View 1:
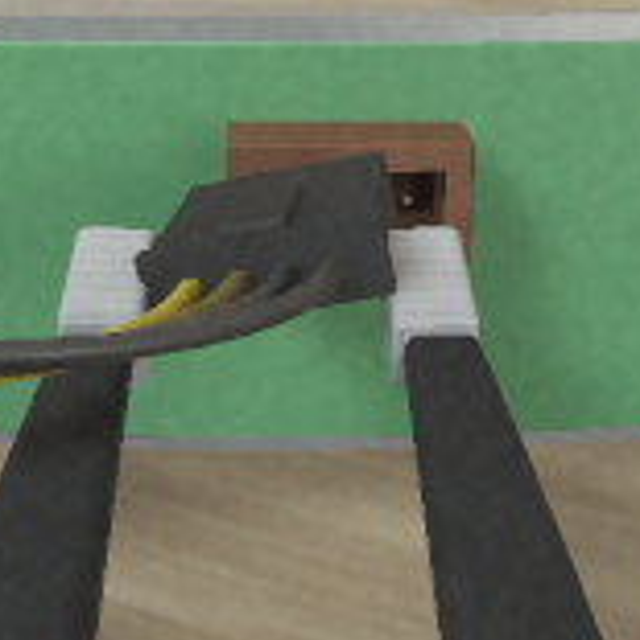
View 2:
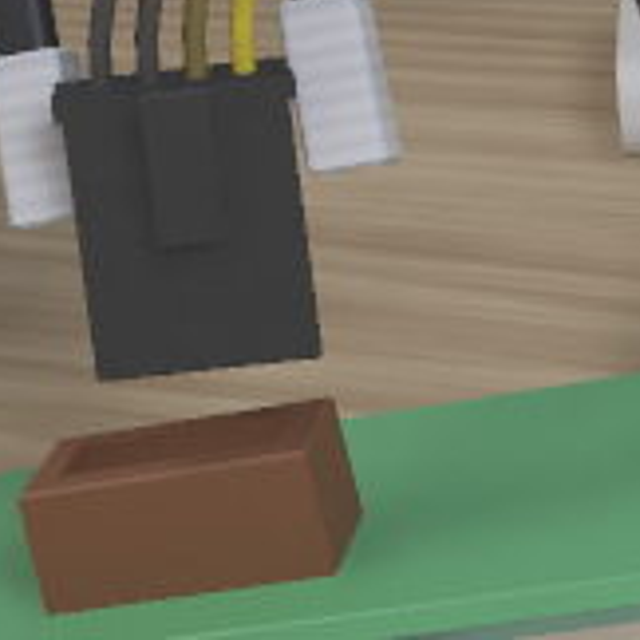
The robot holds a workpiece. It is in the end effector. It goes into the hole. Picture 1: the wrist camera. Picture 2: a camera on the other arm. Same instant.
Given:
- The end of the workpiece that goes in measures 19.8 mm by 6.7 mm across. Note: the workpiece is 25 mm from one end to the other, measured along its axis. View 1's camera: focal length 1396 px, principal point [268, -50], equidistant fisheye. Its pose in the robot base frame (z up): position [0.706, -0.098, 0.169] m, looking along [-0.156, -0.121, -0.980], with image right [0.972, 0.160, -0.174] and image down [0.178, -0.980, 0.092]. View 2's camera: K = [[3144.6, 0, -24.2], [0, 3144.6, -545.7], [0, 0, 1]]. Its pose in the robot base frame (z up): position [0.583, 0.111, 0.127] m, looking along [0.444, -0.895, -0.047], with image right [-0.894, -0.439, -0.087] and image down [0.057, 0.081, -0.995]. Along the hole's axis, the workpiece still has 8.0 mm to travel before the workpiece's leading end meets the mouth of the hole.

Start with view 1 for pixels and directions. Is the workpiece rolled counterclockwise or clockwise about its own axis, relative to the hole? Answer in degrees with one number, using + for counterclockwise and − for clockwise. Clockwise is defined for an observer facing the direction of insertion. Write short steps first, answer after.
Across its leading end, its midline runs from [201, 216] to [390, 180]
Matched to the hole, that would run from [198, 195] to [392, 201]
So it's rolled about 13° counterclockwise
=> 13
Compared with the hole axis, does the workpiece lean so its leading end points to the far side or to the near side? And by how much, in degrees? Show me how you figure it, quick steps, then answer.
Leading end at [295, 198]
20 mm back along its center line: [270, 259]
If it were straight, that would be at [299, 259]
The difference has a component of 3.9 px to the near side
At about 10.72 px/mm, that's 3.9 / 10.72 = 0.4 mm
Its back end leans asin(0.4 / 20) = 1° that way, so its leading end points to the far side
=> Far side, 1°
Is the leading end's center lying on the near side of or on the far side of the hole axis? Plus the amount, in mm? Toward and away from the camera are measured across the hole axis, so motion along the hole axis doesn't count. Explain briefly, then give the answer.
View 1: leading end at [295, 198], hole at [349, 204]
View 2: leading end at [209, 358], hole at [175, 444]
Let g be the gap along the axis, d the offset away from view 1's camera, and s the offset to the right in view 1
s ≈ -5.6 mm
In view 1 it looks -1.8 mm out along the axis: 0.28 g + 0.96 d + 0.06 s = -1.8
In view 2 it looks 6.2 mm out along the axis: 0.95 g + 0.3 d + 0.05 s = 6.2
Solving: g = 8.0 mm, d = -3.9 mm
=> Near side, 3.9 mm
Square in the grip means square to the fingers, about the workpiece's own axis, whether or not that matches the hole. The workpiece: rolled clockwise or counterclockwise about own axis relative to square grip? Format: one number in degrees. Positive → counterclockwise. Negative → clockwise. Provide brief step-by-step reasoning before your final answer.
Across its leading end, its midline runs from [201, 216] to [390, 180]
Square in the fingers, that would run from [198, 195] to [392, 201]
So it's rolled about 13° counterclockwise
=> 13
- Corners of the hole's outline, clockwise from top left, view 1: [254, 172], [445, 170], [443, 236], [254, 237]
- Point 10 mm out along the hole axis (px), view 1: [355, 231]
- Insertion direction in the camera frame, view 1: [0.00, -0.09, 1.00]
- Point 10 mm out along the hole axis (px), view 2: [147, 336]
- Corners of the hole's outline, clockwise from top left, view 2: [79, 446], [293, 412], [276, 443], [57, 477]
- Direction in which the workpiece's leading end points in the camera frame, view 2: [0.13, 0.99, 0.03]
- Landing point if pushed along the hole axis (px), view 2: [232, 447]
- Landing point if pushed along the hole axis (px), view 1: [293, 178]
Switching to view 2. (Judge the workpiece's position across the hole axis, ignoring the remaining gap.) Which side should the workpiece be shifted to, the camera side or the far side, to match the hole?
The far side, 4.7 mm.
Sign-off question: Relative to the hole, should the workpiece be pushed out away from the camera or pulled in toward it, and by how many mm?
Out away from the camera, 4.7 mm
